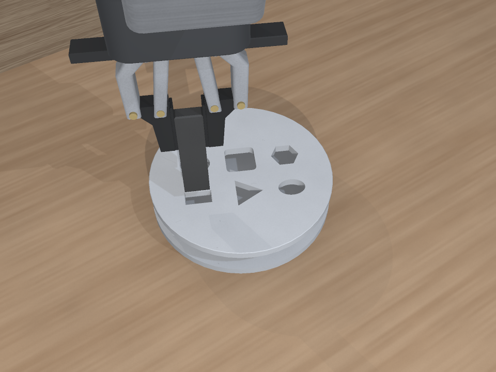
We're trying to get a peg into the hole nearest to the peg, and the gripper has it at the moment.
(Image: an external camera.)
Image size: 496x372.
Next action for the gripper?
Tilt the peg's top 6° closer to the camera, pivoting on its tip. Then guide it straight in.
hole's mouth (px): [198, 197]
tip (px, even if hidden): [197, 186]
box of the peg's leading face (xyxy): [185, 181, 208, 192]
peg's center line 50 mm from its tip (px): [190, 130]
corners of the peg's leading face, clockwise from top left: [185, 184], [207, 181], [208, 189], [186, 192]
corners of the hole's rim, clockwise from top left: [184, 192], [210, 189], [211, 201], [185, 204]
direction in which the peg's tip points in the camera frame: [0.01, 0.67, 0.74]
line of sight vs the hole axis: 36°
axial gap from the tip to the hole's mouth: 11.2 mm
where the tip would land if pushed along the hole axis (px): [198, 196]
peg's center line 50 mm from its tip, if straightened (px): [190, 136]
